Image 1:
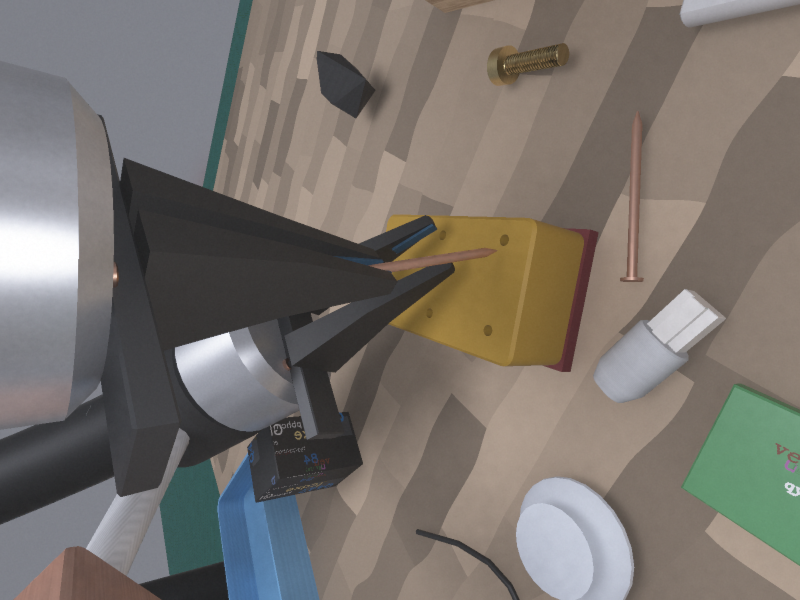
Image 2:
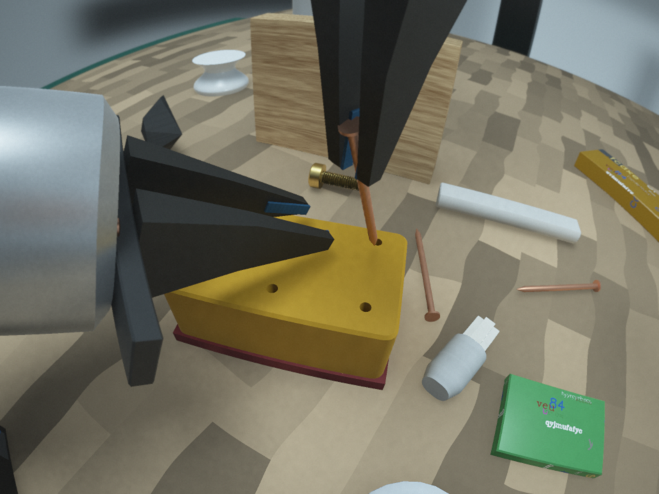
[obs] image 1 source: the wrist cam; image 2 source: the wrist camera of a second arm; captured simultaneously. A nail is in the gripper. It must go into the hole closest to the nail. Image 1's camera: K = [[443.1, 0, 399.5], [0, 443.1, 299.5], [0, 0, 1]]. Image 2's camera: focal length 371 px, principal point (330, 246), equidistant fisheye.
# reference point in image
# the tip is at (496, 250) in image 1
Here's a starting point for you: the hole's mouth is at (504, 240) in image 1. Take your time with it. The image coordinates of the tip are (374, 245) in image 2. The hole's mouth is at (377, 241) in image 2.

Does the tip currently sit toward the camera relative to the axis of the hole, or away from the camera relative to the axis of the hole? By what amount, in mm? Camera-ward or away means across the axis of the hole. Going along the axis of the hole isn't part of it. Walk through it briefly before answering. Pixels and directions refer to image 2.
Image 2: tip at (374, 245), hole at (377, 241)
Image 1: tip at (496, 250), hole at (504, 240)
Let g be the gap along the axis, d the offset away from image 2's camera, and s the offset to the right in image 2
s ≈ -0.8 mm
In image 2 it looks -1.4 mm out along the axis: 0.73 g + 0.68 d = -1.4
In image 1 it looks 4.0 mm across the axis (down is positive): -0.99 d - 0.11 s = 4.0
Solving: g = 1.8 mm, d = -4.0 mm
Final answer: 4.0 mm toward

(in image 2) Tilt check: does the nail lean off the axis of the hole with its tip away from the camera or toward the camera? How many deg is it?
16 degrees away

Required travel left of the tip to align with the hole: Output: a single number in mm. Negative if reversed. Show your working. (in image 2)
Tip at (374, 245), hole at (377, 241)
Gap along the axis ≈ 1.8 mm
Pushed straight in, it lands at (373, 248)
Its miss has a component of 2.2 px left
Scale that way ≈ 2.62 px/mm
Offset = 2.2 / 2.62 = 0.8 mm
Final answer: -0.8

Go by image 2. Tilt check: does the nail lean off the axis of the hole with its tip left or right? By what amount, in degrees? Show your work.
Tip at (374, 245)
50 mm back along its center line: (356, 147)
If it were straight, that would be at (395, 122)
The difference has a component of 32.9 px left
At about 3.58 px/mm, that's 32.9 / 3.58 = 9.2 mm
Its tail end leans asin(9.2 / 50) = 11° that way, so its tip points right
Final answer: 11 degrees right
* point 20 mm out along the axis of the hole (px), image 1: (463, 230)
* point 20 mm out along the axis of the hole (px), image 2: (384, 200)
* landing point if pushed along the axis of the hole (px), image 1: (500, 251)
